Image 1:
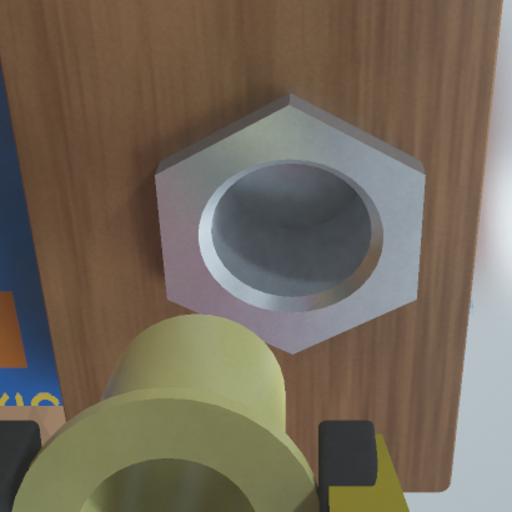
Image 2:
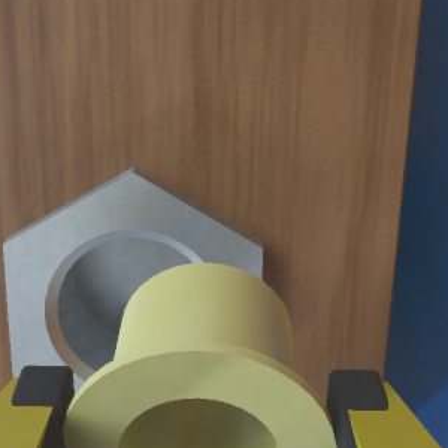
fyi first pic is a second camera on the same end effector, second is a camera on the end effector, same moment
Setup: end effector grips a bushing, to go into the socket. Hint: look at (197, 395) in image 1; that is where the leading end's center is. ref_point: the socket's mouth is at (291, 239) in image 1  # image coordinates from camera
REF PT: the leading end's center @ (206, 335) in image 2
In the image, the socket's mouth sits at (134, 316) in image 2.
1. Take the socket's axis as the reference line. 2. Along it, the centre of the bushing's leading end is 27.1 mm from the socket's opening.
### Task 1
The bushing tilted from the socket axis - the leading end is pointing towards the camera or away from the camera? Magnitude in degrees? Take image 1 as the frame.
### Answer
14 deg away
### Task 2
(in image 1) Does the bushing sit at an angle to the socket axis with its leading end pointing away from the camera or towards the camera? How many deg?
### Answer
14 deg away
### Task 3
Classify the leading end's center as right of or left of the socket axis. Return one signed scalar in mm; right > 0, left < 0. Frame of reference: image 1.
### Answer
-12.2
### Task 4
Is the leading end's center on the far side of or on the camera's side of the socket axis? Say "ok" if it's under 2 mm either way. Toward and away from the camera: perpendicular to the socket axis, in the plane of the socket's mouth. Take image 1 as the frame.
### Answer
far side
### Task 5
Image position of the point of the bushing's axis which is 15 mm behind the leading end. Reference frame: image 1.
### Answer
(183, 467)
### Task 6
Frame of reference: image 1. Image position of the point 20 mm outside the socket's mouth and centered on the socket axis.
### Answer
(287, 319)
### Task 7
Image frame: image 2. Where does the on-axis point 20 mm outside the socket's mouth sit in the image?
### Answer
(124, 361)
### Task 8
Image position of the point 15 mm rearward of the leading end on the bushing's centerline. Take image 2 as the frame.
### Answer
(202, 399)
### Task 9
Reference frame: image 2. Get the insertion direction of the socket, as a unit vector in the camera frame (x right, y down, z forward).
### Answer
[-0.02, -0.37, 0.93]
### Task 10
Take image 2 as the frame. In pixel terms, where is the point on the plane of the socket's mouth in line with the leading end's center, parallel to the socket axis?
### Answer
(206, 277)
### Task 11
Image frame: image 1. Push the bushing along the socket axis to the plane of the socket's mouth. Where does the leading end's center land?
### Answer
(219, 275)
